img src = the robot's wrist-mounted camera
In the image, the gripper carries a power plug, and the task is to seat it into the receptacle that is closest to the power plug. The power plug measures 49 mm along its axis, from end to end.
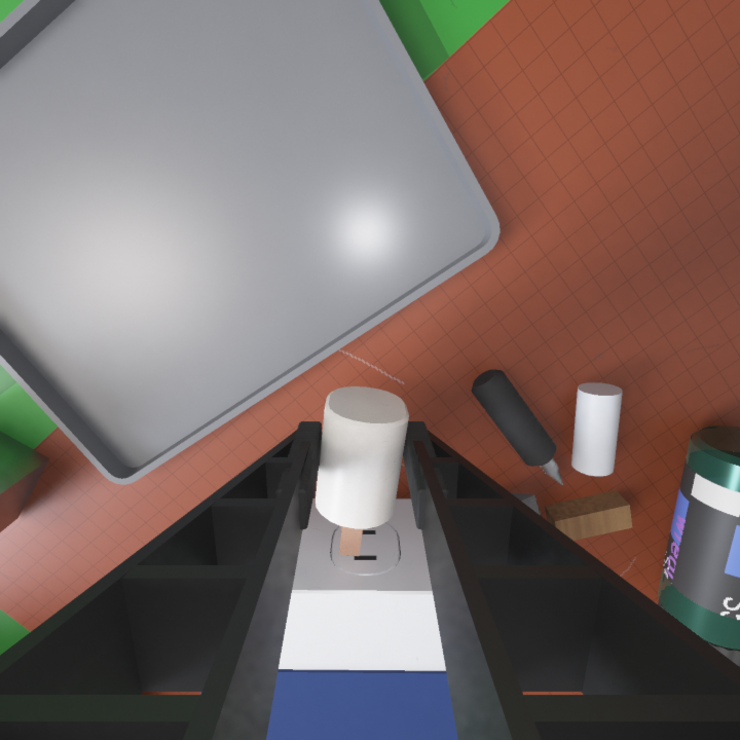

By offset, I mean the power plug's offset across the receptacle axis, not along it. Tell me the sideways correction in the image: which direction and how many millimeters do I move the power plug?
Right, 5 mm
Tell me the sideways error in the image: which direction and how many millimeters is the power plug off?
Left, 5 mm
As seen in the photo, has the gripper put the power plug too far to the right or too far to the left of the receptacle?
It has put it too far to the left.
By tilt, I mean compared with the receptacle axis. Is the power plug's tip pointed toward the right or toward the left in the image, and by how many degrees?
Toward the left, 7°
